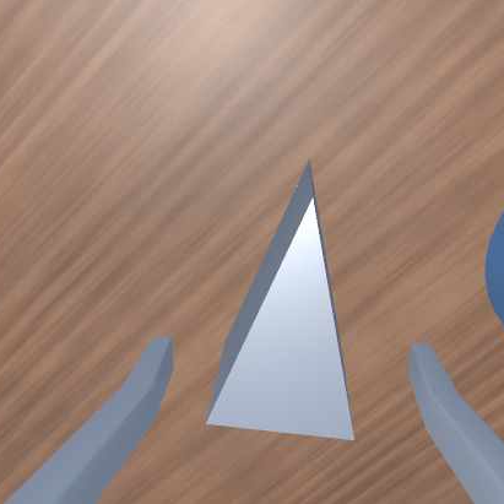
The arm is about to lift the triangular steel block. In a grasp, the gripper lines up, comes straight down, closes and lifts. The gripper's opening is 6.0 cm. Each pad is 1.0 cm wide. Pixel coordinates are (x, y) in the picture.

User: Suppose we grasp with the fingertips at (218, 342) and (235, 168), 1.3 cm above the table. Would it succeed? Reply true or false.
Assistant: false
